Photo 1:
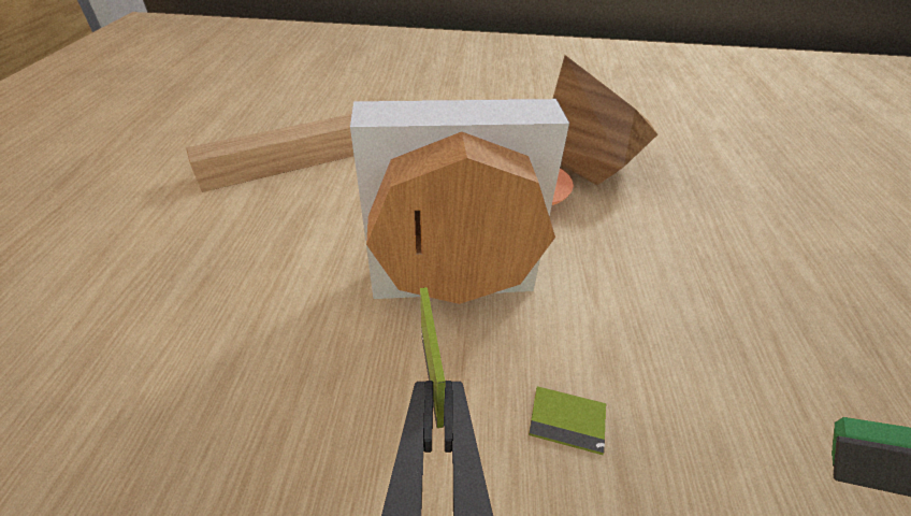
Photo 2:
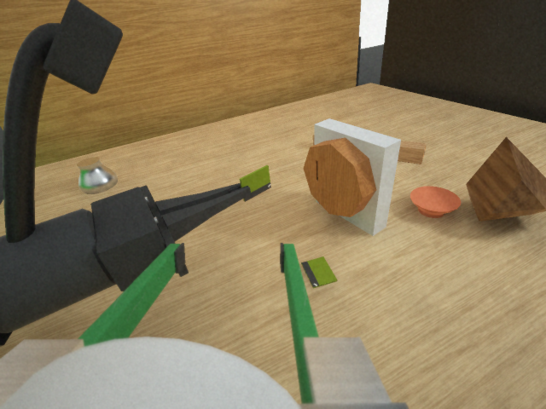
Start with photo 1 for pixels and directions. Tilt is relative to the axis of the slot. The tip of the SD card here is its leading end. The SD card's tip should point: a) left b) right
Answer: b
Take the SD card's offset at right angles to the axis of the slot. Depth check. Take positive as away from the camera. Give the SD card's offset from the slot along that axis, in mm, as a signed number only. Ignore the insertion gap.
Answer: -18.8
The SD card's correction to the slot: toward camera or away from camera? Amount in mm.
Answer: Away from camera, 18.8 mm.
